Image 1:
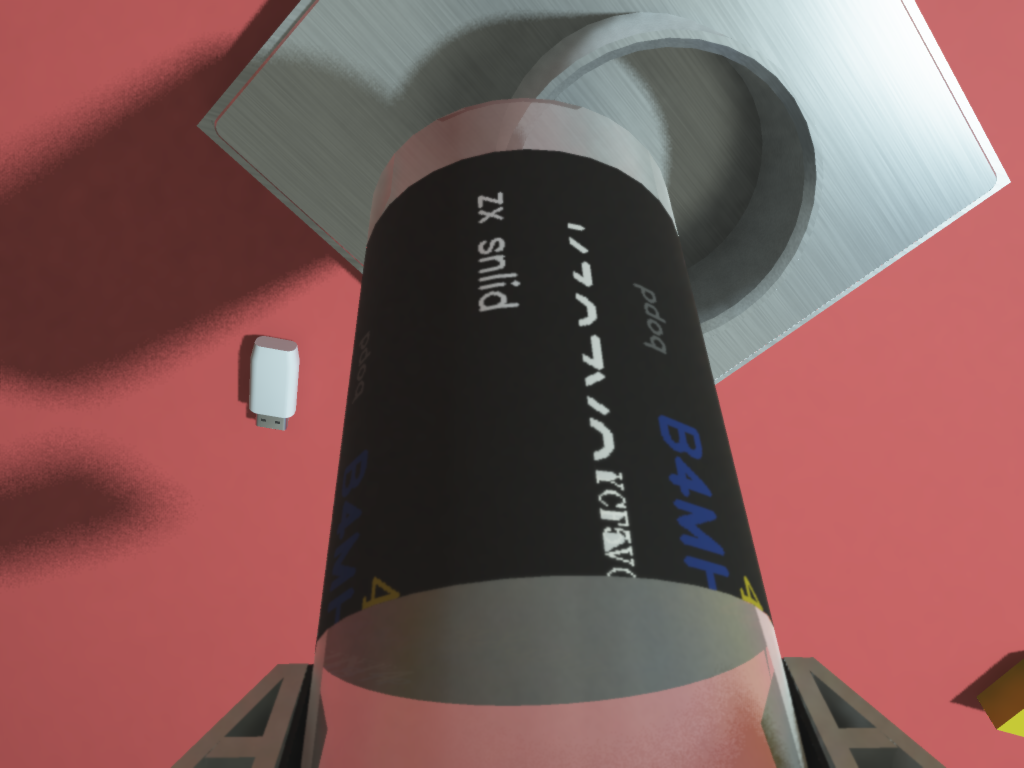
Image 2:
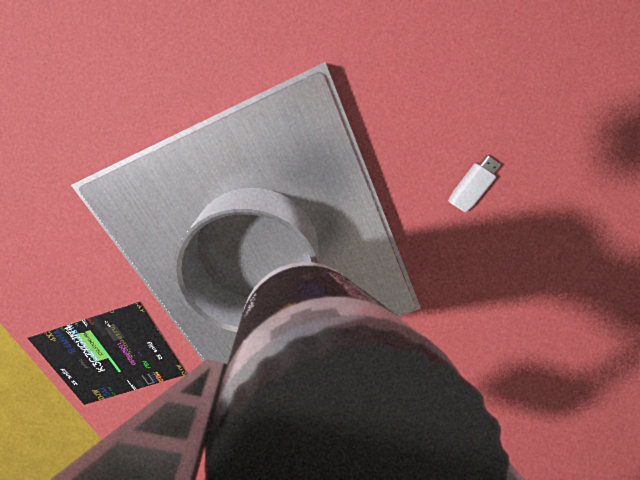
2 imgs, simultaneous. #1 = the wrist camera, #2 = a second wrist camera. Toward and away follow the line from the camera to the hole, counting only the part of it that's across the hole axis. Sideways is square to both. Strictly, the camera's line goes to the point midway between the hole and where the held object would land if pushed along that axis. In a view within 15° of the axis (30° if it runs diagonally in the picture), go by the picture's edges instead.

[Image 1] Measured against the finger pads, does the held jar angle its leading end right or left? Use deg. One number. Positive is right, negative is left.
-1
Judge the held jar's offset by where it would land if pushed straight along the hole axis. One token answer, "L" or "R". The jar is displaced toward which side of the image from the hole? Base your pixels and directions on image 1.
L
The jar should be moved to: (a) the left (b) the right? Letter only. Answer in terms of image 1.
b
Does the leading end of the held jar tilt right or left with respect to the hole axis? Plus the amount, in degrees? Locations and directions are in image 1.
Right, 7°
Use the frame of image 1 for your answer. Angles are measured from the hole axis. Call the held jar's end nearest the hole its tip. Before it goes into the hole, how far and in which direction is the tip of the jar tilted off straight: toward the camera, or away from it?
21° toward the camera
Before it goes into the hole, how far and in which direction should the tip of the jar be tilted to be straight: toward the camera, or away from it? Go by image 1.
21° away from the camera
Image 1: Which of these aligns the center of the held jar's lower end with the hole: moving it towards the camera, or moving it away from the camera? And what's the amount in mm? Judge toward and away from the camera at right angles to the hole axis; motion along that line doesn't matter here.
Away, 15.2 mm
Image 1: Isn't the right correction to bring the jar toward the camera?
No
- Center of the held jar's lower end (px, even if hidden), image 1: [519, 225]
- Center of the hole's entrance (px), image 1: [657, 210]
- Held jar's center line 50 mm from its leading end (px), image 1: [531, 430]
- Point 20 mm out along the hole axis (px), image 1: [675, 241]
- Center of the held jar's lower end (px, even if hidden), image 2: [304, 321]
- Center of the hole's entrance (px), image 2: [247, 277]
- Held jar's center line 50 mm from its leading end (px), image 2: [316, 358]
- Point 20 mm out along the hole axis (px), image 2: [241, 298]
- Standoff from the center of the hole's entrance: 20.6 mm
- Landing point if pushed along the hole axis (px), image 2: [304, 299]
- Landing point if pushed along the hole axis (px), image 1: [517, 194]
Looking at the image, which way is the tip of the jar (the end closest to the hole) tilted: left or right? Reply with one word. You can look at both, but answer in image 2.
left
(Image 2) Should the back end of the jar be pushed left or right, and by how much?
Left, 2°
